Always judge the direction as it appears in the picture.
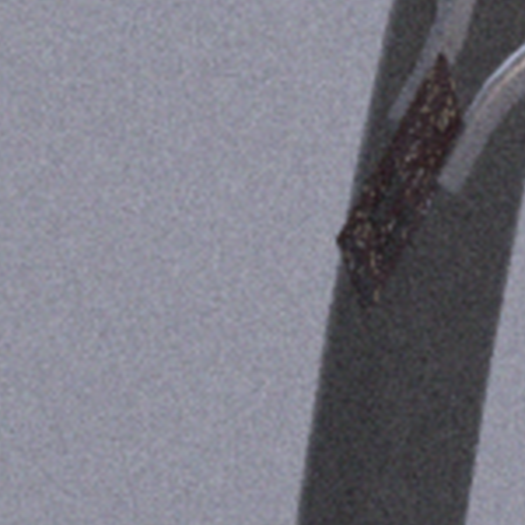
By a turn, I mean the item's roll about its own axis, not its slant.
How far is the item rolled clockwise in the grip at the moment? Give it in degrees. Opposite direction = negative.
24

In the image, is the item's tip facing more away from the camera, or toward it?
toward

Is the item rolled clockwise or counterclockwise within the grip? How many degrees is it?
24 degrees clockwise
